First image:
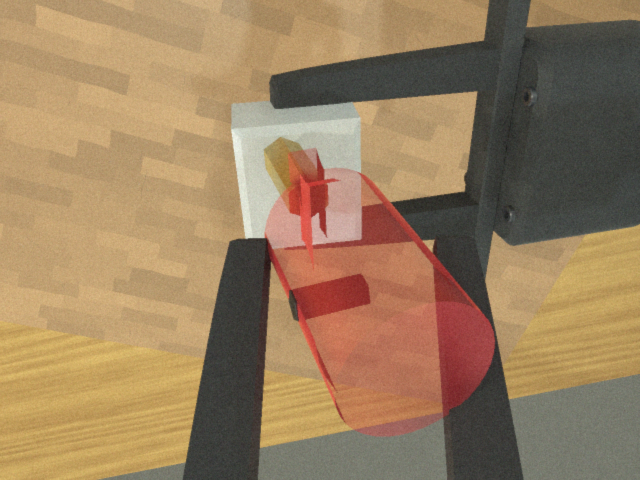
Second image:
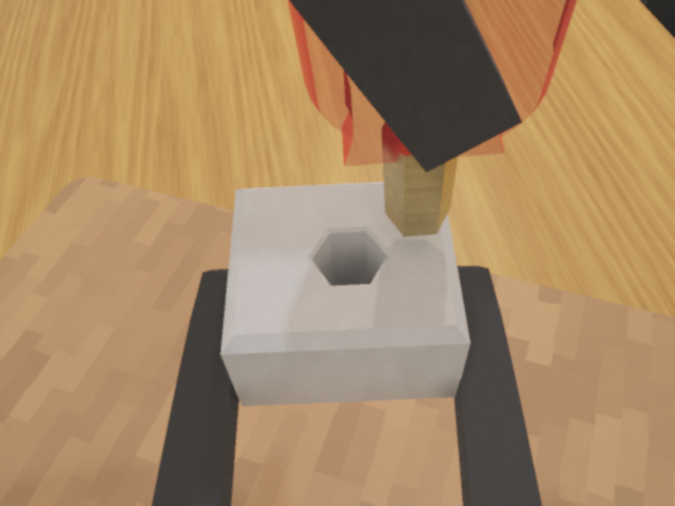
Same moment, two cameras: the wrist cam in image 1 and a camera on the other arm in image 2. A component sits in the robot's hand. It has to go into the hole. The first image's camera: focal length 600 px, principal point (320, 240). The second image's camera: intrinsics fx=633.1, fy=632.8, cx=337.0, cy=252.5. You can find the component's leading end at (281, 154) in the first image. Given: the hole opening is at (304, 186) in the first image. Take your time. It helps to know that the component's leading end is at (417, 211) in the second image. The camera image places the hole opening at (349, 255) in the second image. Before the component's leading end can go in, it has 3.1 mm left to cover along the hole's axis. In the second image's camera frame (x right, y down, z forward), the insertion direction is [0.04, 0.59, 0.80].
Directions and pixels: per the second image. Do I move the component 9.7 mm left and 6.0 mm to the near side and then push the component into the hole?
No. Tilt the component's rear end 2 degrees right and 11 degrees to the far side, pivoting on its tip. Then make that move, and guide it straight in.

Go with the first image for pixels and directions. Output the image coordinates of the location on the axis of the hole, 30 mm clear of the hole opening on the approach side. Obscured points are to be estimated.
(320, 253)

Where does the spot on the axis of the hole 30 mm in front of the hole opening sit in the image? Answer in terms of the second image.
(341, 90)

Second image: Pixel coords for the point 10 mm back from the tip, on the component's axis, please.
(419, 175)

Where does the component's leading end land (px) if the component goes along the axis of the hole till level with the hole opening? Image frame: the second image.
(416, 225)

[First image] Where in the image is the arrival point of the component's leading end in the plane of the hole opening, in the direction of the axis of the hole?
(280, 149)

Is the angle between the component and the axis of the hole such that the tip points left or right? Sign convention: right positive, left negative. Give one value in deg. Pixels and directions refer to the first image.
-11

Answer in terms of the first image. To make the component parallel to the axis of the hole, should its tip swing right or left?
Right

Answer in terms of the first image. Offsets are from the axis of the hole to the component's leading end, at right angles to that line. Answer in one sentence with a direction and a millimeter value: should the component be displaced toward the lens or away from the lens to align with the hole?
It should be displaced 10.7 mm away from the lens.

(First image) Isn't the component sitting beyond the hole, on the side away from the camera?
No

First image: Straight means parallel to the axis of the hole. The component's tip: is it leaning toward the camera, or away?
toward
